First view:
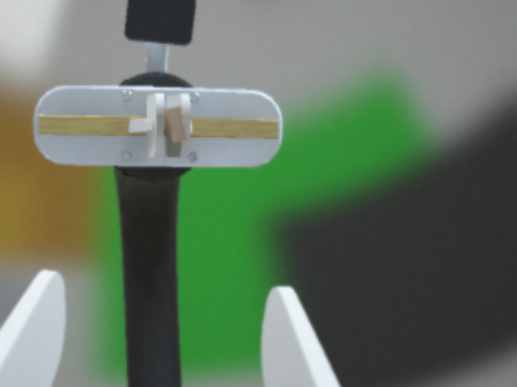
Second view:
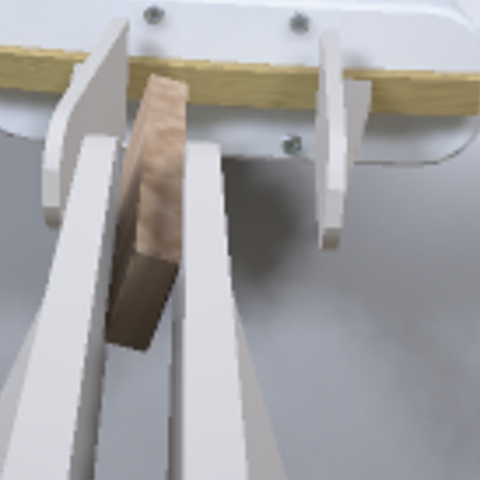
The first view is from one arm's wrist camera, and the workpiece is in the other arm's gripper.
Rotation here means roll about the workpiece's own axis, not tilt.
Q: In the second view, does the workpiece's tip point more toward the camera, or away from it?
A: Away

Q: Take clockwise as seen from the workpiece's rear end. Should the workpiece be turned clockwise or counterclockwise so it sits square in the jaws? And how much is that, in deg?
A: 13° counterclockwise

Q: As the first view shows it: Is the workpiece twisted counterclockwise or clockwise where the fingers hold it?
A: Counterclockwise

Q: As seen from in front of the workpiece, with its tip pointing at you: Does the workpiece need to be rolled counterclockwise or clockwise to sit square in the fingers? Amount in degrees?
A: 13° clockwise
